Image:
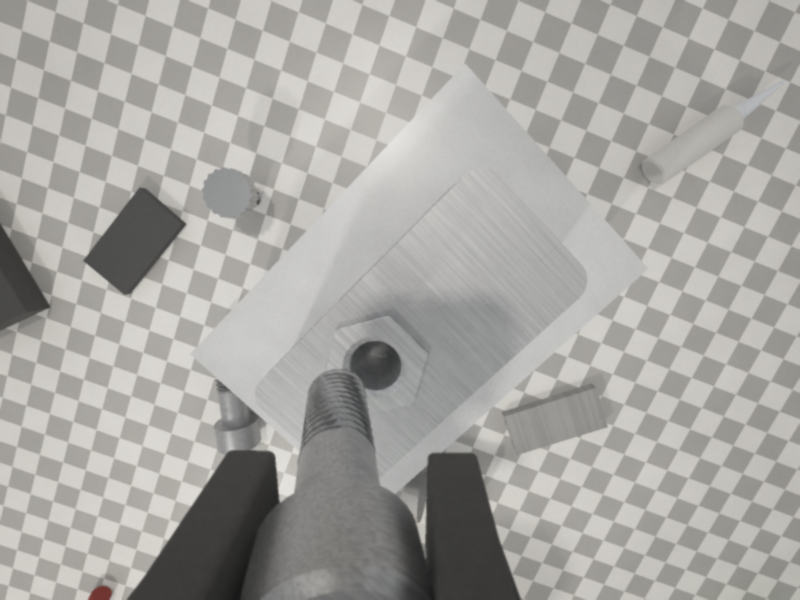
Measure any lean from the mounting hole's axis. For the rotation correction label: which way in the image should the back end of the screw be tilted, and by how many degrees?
Left, 10°
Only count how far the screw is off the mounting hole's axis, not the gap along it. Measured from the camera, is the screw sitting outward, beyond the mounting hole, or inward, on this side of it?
Outward
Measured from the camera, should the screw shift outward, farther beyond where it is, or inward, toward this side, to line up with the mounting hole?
Inward
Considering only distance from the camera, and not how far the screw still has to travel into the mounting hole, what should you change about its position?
Move it closer to the camera
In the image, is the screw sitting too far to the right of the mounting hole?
No
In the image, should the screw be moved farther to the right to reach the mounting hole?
Yes
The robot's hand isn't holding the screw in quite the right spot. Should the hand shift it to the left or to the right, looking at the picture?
It should shift it to the right.
